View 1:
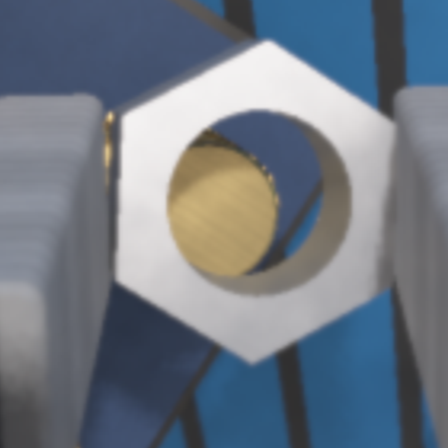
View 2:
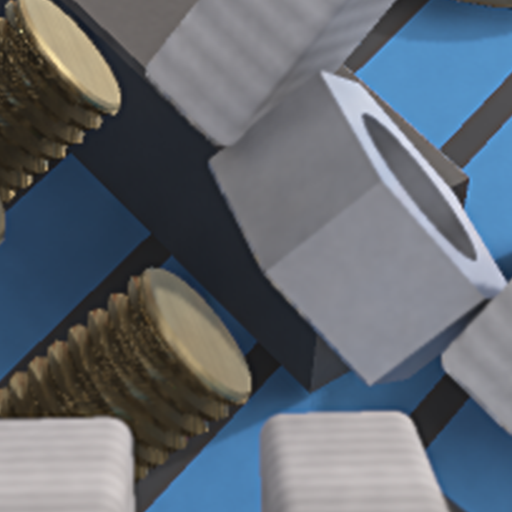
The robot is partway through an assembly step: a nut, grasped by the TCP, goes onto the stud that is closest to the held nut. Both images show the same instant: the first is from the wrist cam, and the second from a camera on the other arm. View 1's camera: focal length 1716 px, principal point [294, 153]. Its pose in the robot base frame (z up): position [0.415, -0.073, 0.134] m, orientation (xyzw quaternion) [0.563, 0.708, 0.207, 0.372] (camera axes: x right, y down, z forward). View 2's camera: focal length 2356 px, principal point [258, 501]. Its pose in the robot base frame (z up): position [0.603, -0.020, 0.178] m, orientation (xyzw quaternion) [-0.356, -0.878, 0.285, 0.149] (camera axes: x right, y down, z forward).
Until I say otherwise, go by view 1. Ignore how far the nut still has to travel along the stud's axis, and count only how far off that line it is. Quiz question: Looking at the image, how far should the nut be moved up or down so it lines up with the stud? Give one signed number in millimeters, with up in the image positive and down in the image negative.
-2.9 mm
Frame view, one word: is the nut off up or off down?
up
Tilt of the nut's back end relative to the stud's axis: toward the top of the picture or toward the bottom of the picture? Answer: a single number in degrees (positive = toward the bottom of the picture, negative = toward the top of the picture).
-1.9
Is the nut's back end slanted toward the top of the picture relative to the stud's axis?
Yes
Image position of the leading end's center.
[237, 189]
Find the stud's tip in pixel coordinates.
[206, 214]
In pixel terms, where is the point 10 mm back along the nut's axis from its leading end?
[260, 202]
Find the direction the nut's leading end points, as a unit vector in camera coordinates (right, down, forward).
[-0.18, -0.07, 0.98]
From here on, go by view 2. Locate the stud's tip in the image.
[201, 330]
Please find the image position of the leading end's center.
[307, 275]
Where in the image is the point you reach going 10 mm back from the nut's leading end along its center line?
[417, 188]
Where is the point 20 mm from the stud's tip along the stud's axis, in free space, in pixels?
[421, 156]
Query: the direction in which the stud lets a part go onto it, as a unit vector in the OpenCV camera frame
[-0.76, 0.57, 0.32]
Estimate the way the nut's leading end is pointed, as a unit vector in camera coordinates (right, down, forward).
[-0.77, 0.58, 0.28]
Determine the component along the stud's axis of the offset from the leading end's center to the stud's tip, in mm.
7.9 mm
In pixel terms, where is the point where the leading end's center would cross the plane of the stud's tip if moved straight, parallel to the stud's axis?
[223, 340]
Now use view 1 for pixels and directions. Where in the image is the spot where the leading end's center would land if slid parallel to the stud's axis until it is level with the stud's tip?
[222, 177]
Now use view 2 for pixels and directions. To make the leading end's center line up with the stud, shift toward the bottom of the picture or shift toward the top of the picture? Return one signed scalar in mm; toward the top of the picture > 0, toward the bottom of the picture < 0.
1.6
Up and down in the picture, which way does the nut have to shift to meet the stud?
Up
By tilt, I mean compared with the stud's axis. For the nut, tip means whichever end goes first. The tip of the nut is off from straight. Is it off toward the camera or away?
toward
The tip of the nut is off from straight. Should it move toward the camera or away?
away
